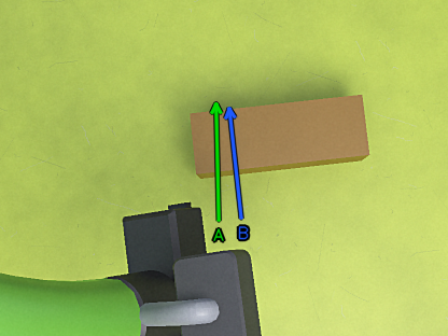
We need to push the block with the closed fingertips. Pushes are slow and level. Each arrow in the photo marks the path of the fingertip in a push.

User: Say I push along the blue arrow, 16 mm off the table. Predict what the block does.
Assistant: It slides, and turns clockwise by about 45° (seen from above).
